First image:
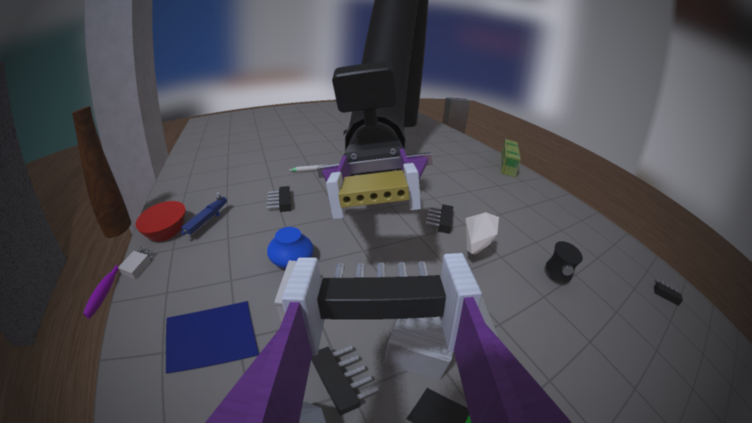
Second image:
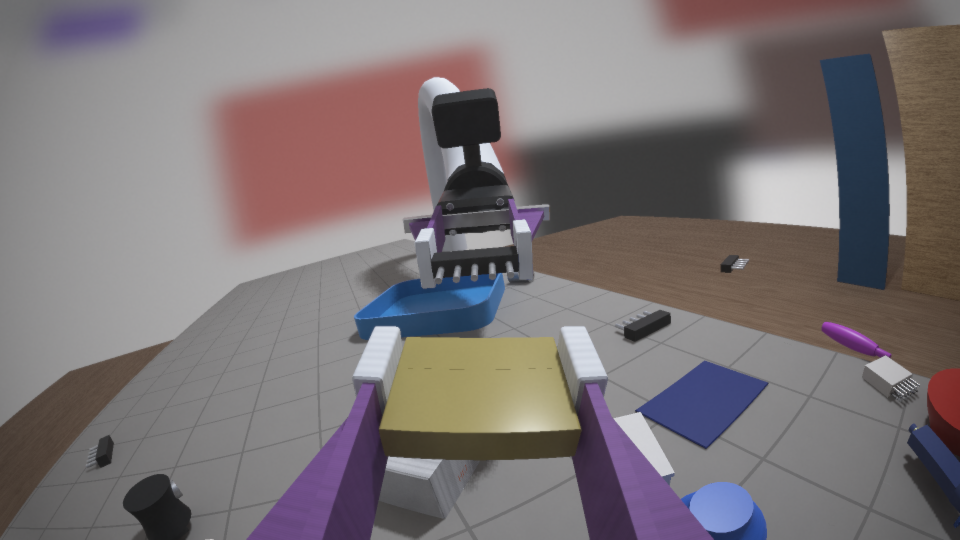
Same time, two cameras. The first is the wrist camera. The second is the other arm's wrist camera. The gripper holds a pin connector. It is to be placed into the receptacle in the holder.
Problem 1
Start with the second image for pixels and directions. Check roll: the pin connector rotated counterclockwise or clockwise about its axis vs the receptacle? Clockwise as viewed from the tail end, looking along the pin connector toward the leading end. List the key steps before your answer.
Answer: Across its leading end, its midline runs from (434, 281) to (514, 274)
Matched to the receptacle, that would run from (434, 277) to (514, 278)
So it's rolled about 5° clockwise
Final answer: Clockwise

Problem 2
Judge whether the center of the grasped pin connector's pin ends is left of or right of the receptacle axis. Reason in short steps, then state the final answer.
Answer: Leading end at (474, 278), receptacle at (480, 350)
Gap along the axis ≈ 63.4 mm
Pushed straight in, it lands at (471, 367)
Its miss has a component of 8.4 px left
Scale that way ≈ 3.52 px/mm
Offset = 8.4 / 3.52 = 2.4 mm
Final answer: Left

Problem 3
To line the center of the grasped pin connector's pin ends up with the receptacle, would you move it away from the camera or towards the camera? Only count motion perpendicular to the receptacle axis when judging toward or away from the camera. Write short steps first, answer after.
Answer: The second image: leading end at (474, 278), receptacle at (480, 350)
The first image: leading end at (381, 265), receptacle at (373, 197)
Let g be the gap along the axis, d the offset away from the second image's camera, and s the offset to the right in the second image
s ≈ -2.4 mm
In the second image it looks 31.5 mm out along the axis: 0.57 g - 0.82 d - 0.02 s = 31.5
In the first image it looks 26.9 mm out along the axis: 0.34 g + 0.93 d + 0.15 s = 26.9
Solving: g = 63.8 mm, d = 6.0 mm
Final answer: Towards
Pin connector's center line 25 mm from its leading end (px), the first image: (381, 308)
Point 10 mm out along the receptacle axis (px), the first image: (373, 203)
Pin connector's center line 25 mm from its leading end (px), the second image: (475, 258)
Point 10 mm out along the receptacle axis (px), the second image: (480, 331)
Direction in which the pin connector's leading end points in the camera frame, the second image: [-0.01, 0.38, -0.92]
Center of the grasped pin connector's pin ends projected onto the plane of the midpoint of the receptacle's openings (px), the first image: (379, 206)

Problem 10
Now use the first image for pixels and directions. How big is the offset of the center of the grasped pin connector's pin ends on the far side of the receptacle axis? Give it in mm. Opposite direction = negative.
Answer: 5.7

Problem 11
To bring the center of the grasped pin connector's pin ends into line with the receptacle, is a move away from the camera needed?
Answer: No
